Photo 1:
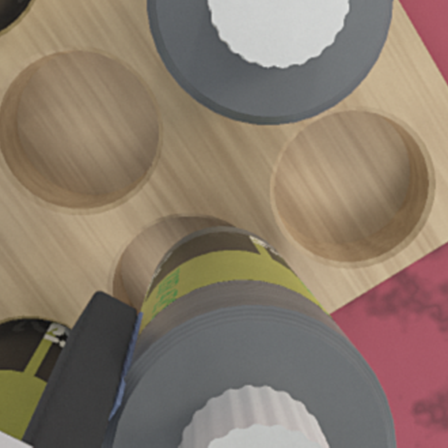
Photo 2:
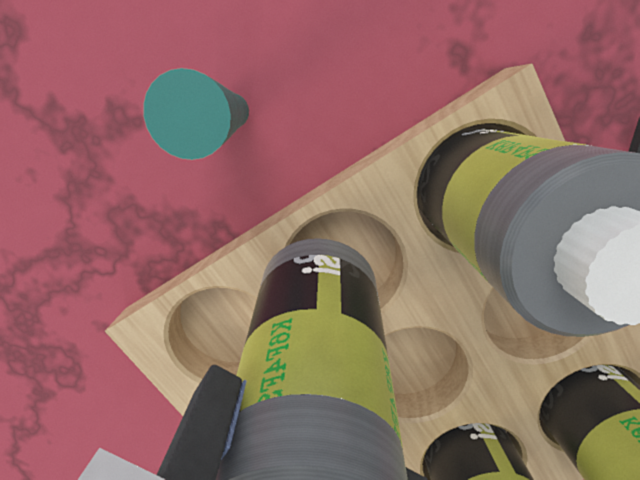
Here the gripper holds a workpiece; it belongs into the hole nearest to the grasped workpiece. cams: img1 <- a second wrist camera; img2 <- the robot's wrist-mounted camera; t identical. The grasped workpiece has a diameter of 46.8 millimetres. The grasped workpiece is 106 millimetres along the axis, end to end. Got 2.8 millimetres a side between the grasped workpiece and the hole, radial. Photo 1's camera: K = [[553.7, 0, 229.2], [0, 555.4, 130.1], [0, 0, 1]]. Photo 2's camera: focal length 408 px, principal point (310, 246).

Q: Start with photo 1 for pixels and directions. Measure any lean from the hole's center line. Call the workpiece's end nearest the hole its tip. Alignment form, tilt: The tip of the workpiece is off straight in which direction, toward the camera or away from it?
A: The tip is off straight by 11° away from the camera.
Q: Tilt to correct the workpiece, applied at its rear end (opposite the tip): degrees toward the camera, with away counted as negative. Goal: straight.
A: -11°
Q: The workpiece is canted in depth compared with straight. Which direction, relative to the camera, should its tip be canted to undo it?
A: Toward the camera
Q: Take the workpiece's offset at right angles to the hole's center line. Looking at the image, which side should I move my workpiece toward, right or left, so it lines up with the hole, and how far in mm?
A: Left, 10.8 mm
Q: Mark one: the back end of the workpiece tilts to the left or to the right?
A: right
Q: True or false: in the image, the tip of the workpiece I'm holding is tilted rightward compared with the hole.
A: False
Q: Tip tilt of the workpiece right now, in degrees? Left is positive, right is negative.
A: +2°
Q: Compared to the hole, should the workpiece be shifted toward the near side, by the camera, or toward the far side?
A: Toward the far side, 2.9 mm.
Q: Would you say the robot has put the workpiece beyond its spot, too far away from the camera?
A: No
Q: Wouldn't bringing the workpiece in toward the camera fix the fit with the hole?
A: No
